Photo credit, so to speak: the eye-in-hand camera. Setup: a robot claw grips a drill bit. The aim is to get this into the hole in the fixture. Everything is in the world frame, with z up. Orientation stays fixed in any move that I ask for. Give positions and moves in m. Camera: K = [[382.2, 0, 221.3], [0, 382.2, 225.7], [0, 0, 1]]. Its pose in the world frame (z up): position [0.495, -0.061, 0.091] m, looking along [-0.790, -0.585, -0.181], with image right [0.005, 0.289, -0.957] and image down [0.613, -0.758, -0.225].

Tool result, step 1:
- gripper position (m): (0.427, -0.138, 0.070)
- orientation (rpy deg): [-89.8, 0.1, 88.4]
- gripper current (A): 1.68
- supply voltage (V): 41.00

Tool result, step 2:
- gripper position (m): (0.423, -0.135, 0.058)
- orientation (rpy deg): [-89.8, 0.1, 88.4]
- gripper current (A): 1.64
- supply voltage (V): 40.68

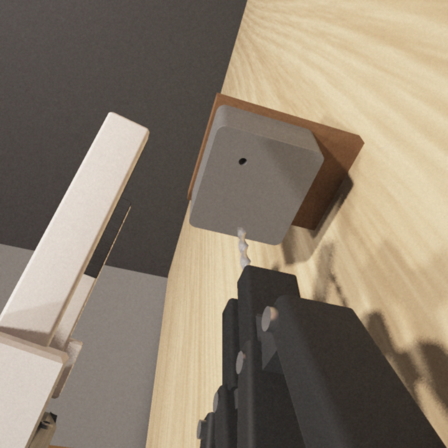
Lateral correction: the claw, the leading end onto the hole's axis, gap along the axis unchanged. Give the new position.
(0.423, -0.129, 0.058)
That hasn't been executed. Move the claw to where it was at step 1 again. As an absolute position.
(0.427, -0.138, 0.070)
